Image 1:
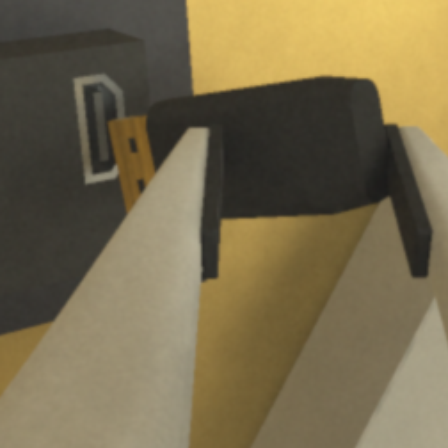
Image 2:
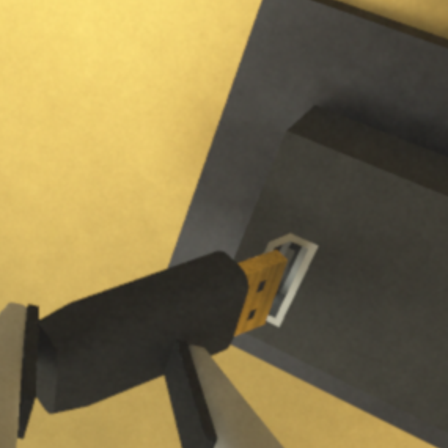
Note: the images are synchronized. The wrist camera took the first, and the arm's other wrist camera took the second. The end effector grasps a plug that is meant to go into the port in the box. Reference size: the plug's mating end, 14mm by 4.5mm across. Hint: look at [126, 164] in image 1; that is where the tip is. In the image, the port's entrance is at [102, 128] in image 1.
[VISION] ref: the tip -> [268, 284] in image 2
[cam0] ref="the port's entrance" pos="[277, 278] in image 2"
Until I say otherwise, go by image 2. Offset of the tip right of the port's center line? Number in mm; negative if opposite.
0.9

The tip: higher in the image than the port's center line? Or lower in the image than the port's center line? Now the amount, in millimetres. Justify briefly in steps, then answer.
Tip at [268, 284], port at [277, 278]
Gap along the axis ≈ 9.9 mm
Pushed straight in, it lands at [285, 261]
Its miss has a component of 18.7 px up in the image
Scale that way ≈ 5.33 px/mm
Offset = 18.7 / 5.33 = 3.5 mm
=> Higher, 3.5 mm

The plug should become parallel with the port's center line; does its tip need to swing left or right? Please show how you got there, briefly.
Tip at [268, 284]
30 mm back along its center line: [111, 343]
If it were straight, that would be at [199, 373]
The difference has a component of 104.1 px left
At about 6.79 px/mm, that's 104.1 / 6.79 = 15.3 mm
Its tail end leans asin(15.3 / 30) = 31° that way, so its tip points right
=> Left
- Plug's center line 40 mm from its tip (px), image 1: [361, 141]
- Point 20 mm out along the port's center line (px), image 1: [149, 157]
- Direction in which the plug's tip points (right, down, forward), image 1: [-0.81, 0.07, 0.59]
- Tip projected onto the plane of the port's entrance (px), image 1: [104, 149]

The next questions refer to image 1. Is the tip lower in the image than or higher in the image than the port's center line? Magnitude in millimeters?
Lower, 3.6 mm

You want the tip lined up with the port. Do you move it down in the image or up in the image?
Up
